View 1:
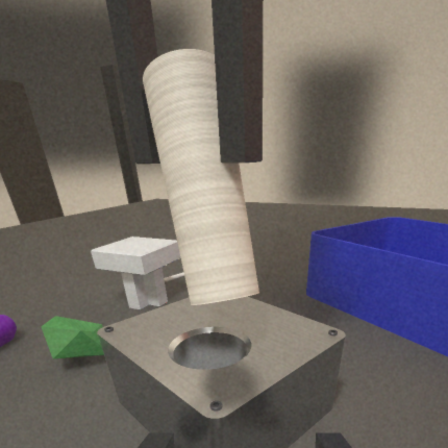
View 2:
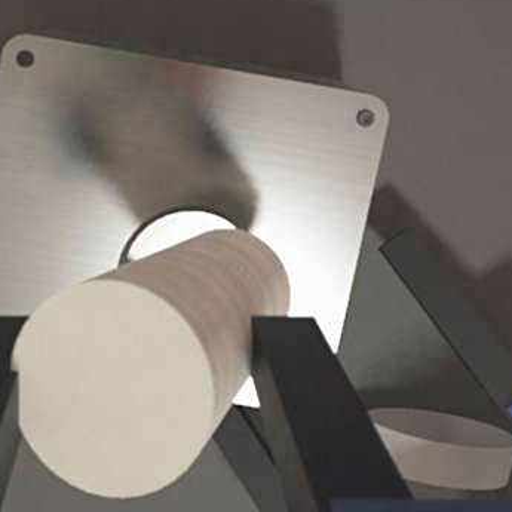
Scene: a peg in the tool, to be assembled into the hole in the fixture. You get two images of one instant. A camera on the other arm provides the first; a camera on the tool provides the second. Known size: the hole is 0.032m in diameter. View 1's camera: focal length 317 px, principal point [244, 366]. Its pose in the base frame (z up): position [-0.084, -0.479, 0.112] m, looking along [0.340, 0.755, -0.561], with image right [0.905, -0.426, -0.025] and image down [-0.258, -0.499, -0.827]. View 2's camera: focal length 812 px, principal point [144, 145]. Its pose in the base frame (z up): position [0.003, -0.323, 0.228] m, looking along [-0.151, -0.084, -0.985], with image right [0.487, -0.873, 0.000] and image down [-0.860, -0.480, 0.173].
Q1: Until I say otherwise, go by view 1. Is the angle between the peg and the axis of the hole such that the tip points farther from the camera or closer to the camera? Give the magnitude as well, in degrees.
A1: Closer, 19°

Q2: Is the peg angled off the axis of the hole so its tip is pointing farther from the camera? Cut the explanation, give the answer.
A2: No

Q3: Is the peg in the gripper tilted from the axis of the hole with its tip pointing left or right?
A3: Right

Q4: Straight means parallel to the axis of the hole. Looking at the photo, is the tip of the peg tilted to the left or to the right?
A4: To the right.
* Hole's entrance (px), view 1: [210, 345]
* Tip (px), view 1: [225, 298]
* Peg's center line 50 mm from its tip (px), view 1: [198, 156]
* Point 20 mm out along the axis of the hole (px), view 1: [205, 302]
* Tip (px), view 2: [227, 291]
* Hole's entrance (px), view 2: [191, 279]
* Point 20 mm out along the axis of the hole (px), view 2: [196, 310]
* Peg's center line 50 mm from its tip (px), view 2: [159, 346]
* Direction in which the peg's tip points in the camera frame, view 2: [0.30, 0.00, 0.95]
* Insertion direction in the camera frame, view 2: [0.00, -0.17, 0.98]
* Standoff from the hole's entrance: 21.3 mm
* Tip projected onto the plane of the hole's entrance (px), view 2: [218, 260]
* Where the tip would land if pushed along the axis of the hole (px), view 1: [228, 345]
